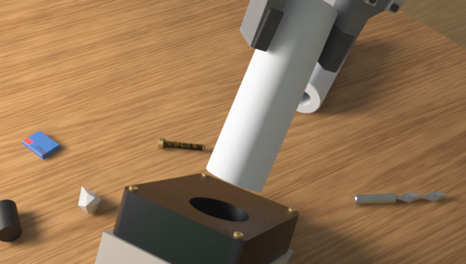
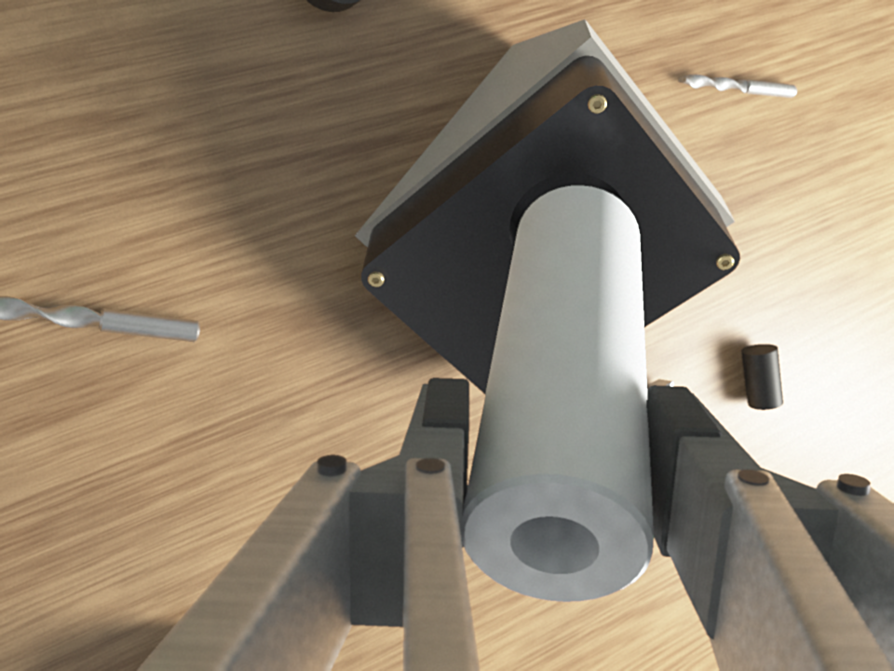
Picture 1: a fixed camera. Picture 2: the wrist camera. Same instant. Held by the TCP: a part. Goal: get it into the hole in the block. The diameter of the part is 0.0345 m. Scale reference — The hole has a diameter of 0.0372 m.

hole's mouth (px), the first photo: [219, 209]
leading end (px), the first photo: [234, 179]
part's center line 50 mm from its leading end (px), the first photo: [268, 98]
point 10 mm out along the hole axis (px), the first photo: [224, 193]
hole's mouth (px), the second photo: [568, 228]
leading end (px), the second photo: [577, 240]
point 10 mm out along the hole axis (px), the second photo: [571, 244]
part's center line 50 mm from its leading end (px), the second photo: [569, 346]
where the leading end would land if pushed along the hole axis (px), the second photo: [570, 207]
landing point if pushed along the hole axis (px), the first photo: [224, 213]
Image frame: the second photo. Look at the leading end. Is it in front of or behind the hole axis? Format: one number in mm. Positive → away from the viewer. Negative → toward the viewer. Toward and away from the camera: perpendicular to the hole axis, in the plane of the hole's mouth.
-7.1
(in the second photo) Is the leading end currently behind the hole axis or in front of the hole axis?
in front
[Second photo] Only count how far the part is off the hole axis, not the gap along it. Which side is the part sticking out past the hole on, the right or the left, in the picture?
right
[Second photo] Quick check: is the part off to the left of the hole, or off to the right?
It's off to the right.
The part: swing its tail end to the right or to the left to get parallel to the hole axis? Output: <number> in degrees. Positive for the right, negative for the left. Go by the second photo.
8
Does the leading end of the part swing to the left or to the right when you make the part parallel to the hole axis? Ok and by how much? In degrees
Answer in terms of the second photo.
left, 8°
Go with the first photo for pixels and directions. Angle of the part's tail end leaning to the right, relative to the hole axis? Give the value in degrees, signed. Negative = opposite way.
6
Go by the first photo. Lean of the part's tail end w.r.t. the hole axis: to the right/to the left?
right
